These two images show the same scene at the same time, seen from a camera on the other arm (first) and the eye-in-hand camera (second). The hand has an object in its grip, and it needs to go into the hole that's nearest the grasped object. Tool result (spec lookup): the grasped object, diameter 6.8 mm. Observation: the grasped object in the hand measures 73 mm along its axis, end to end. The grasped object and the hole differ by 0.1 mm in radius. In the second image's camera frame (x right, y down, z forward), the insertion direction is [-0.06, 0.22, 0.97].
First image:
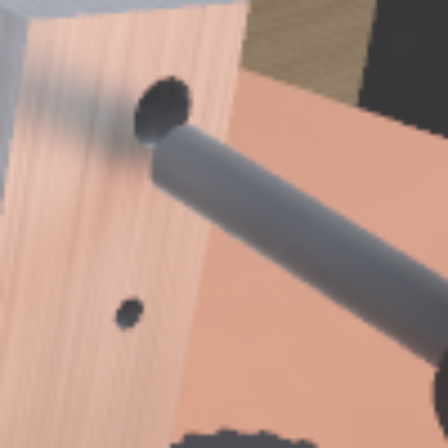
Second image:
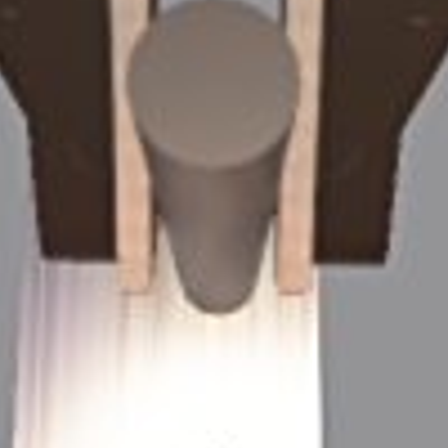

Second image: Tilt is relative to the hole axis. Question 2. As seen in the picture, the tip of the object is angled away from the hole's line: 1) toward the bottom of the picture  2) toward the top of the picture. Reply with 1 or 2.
2
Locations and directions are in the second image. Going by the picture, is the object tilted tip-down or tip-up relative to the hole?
tip-up
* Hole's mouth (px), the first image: (162, 112)
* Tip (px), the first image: (177, 158)
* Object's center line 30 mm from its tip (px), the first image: (404, 300)
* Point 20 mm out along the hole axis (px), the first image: (310, 189)
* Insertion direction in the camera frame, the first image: [-0.59, -0.37, 0.72]
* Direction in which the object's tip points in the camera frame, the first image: [-0.59, -0.42, 0.69]
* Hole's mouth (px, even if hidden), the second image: (220, 245)
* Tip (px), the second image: (219, 277)
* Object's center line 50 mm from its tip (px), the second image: (216, 181)
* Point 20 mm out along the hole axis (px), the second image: (219, 198)
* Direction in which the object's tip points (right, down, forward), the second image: [-0.06, 0.17, 0.98]
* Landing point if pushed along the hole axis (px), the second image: (219, 282)
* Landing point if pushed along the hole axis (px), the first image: (156, 146)
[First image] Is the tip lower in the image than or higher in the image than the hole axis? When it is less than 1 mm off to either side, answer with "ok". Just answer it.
Lower
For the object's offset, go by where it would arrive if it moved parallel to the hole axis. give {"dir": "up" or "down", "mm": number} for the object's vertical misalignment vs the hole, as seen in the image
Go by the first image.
{"dir": "down", "mm": 3.1}
